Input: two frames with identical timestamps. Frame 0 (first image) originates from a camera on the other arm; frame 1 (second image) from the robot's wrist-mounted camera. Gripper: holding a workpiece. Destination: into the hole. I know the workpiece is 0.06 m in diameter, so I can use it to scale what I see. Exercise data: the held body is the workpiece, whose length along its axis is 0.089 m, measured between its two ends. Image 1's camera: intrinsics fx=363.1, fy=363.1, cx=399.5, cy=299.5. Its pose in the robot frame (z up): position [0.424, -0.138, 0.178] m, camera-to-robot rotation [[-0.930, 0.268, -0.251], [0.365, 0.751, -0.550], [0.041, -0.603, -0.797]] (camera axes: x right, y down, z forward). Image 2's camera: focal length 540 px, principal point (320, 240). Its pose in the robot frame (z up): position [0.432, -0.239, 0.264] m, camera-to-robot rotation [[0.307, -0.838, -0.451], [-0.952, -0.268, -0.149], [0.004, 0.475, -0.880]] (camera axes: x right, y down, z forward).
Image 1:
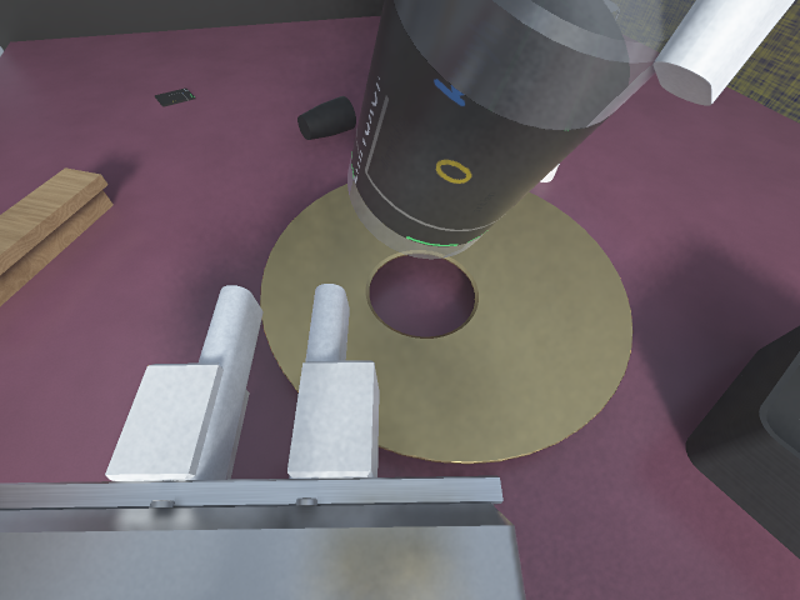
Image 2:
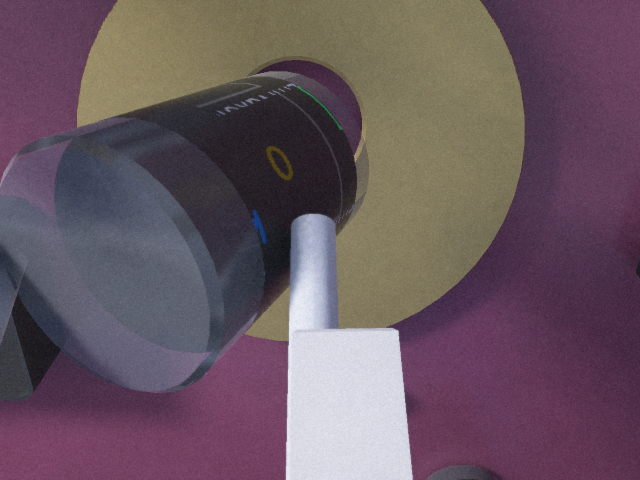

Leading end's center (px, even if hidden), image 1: (420, 192)
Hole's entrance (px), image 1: (422, 290)
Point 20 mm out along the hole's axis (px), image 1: (425, 266)
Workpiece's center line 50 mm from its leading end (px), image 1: (476, 94)
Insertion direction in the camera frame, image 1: [-0.04, 0.60, 0.80]
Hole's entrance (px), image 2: (297, 128)
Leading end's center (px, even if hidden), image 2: (288, 160)
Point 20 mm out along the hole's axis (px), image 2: (295, 141)
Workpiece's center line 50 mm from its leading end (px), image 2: (204, 212)
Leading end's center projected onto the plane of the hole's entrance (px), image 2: (295, 106)
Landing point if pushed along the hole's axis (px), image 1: (409, 298)
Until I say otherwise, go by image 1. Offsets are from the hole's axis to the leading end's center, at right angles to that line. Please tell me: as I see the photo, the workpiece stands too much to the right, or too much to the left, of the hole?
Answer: Too much to the left
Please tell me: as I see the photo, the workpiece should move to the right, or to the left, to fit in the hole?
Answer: To the right
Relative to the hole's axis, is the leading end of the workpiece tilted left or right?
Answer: Left
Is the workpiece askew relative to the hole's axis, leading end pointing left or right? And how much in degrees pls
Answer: Left, 15.3°
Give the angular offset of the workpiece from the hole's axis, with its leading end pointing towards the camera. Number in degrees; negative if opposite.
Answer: -18.6
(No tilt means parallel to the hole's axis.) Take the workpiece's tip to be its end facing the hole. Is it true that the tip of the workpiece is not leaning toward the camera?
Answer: Yes
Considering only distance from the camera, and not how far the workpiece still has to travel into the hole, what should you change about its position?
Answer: Move it farther from the camera
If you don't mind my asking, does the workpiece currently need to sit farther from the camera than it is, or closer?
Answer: farther
